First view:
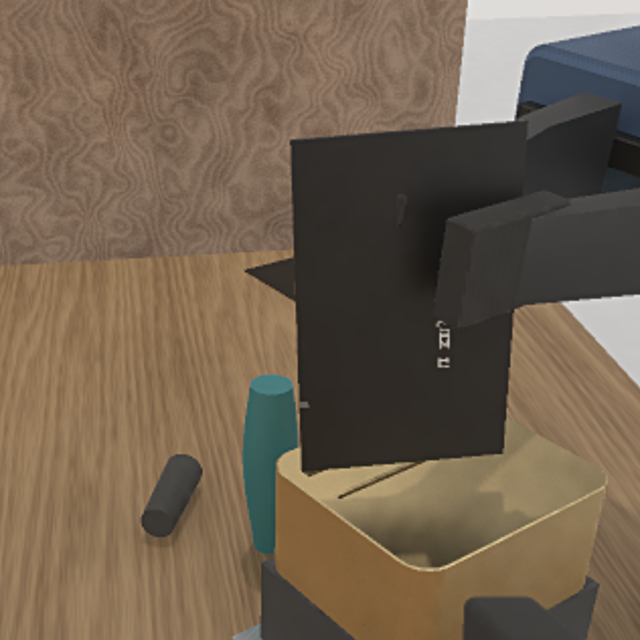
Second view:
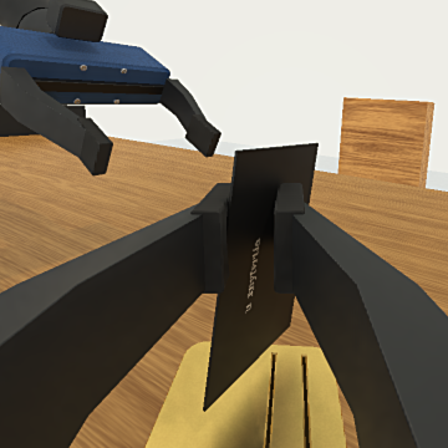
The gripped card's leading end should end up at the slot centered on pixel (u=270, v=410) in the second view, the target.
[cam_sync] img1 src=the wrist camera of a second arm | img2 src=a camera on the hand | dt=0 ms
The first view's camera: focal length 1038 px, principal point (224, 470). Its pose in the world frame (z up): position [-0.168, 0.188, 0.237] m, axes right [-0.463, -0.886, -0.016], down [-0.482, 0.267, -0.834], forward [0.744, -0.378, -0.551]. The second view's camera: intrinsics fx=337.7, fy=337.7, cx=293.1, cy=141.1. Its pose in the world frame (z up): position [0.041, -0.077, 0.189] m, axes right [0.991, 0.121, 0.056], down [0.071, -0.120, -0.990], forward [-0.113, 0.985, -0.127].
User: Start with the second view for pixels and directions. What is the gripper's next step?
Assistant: Swing the gripped card's back end 5° to the left, pivoting on its tip. Roll it 30° anticlockwise, as seen from its back end. Shift the gripped card 7 mm to the right and 12 mm toward the viewer. Then guide it straight in.
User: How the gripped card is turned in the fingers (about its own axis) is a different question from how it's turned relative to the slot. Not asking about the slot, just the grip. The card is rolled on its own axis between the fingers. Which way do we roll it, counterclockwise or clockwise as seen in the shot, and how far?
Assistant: Counterclockwise, 30°
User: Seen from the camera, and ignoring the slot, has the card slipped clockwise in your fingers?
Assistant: Yes
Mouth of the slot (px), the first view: (413, 463)
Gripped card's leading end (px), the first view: (402, 462)
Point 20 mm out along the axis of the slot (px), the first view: (419, 401)
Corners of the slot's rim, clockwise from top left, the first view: (339, 493), (478, 434), (481, 436), (342, 496)
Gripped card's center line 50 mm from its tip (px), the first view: (406, 282)
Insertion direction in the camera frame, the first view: [0.02, 0.83, 0.55]
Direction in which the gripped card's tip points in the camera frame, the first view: [0.07, 0.87, 0.49]
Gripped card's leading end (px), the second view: (254, 361)
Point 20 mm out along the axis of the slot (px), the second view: (272, 359)
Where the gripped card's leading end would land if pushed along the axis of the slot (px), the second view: (253, 381)
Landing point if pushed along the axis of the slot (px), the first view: (399, 490)
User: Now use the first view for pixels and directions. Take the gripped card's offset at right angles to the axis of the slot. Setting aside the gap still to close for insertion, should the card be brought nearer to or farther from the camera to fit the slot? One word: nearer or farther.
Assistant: farther
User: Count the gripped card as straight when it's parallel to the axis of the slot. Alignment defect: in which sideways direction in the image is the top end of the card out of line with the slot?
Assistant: Left
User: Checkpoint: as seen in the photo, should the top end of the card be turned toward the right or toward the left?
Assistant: right
